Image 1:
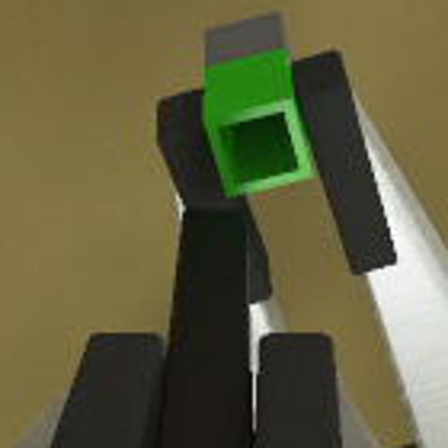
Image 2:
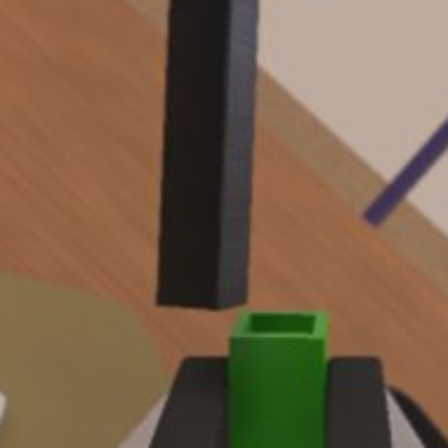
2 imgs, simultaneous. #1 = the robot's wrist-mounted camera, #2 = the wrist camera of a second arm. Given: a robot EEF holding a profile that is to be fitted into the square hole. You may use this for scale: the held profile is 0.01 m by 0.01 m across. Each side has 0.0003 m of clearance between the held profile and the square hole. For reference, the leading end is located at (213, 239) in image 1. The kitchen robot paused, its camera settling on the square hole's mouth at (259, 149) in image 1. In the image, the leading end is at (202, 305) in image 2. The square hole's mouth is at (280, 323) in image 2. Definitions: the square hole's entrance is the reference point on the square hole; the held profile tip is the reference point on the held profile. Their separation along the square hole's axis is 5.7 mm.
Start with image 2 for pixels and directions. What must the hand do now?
Swing the profile's rear end 3° left and 8° closer to the camera, pivoting on its leading end. Turn it 18° counterclockwise, as seen from its rear end. Move the profile 11.4 mm right and 9.0 mm farther from the camera. Then push it straight in.
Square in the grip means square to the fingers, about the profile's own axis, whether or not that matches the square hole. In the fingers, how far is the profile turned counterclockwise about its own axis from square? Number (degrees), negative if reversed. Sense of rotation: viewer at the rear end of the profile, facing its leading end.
-3
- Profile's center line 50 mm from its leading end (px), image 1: (206, 402)
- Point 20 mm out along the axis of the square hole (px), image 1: (263, 212)
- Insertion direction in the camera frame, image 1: [-0.08, -0.41, 0.91]
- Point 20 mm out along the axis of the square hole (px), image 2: (280, 194)
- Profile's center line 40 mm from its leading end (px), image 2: (213, 24)
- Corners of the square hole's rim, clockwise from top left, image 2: (250, 313), (316, 314), (312, 334), (241, 333)
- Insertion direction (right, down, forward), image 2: [0.00, 0.99, 0.12]
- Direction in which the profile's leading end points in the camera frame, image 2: [-0.04, 1.00, -0.03]
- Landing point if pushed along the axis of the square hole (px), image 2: (203, 343)
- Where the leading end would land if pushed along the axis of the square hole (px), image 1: (213, 221)
